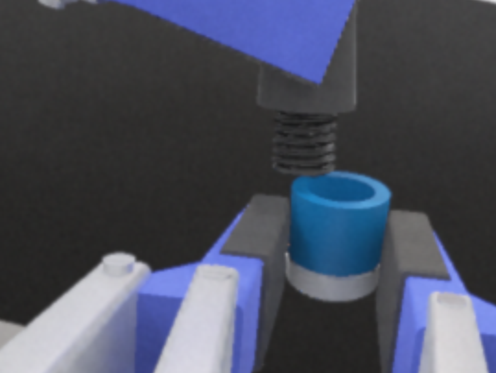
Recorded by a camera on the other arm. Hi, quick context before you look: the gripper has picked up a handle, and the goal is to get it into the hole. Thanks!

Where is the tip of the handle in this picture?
(303, 168)

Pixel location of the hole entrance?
(341, 188)

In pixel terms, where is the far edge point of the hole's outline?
(341, 176)

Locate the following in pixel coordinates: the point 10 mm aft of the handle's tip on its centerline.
(305, 129)

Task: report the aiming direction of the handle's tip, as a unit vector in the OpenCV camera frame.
[-0.06, 0.97, 0.25]

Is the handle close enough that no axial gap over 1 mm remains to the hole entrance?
Yes

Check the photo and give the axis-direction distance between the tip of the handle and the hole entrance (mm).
0.8

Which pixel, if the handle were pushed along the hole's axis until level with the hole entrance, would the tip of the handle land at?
(303, 171)

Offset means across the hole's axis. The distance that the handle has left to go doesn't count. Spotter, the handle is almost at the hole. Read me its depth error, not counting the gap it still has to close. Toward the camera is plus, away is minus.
-9.3 mm

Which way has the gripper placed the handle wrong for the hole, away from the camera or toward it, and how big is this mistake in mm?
Away from the camera, 9.3 mm.

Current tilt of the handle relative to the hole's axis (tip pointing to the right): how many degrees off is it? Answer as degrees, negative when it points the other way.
2

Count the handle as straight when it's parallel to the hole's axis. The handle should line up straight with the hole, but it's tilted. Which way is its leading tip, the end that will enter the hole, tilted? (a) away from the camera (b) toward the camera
b

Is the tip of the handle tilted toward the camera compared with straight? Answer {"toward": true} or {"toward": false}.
{"toward": true}
